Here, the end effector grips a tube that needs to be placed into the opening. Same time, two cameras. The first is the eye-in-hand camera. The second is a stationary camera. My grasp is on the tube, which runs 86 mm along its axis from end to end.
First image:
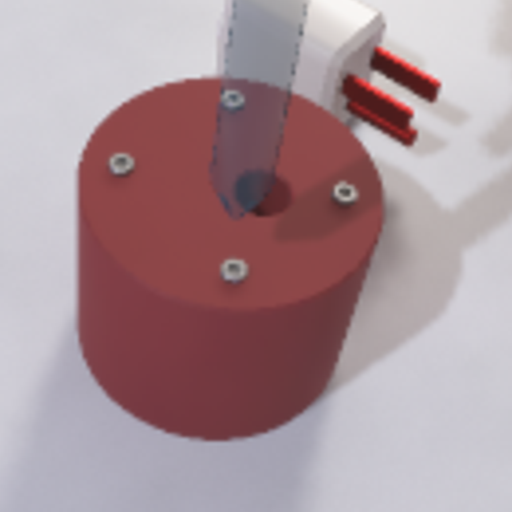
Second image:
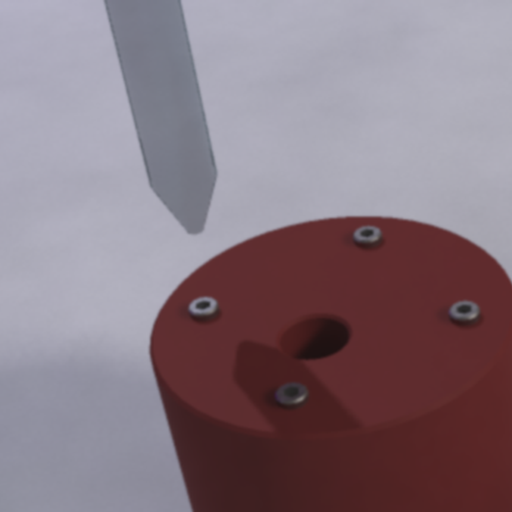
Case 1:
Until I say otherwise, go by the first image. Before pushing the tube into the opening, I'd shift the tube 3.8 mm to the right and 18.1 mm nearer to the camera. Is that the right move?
Not yet. That move goes the wrong way. Shift the tube 3.8 mm to the right and 18.1 mm further from the camera. Then guide it straight in.
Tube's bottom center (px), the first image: (235, 214)
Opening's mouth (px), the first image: (262, 192)
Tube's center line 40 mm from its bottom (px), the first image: (267, 23)
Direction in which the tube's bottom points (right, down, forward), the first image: [-0.15, 0.72, 0.68]
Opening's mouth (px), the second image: (314, 336)
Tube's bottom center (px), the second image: (195, 230)
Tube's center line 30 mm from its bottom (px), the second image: (151, 40)
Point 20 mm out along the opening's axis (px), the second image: (293, 221)
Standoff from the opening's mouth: 14.2 mm
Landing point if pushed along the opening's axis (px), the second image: (213, 308)
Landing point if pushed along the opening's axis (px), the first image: (226, 267)
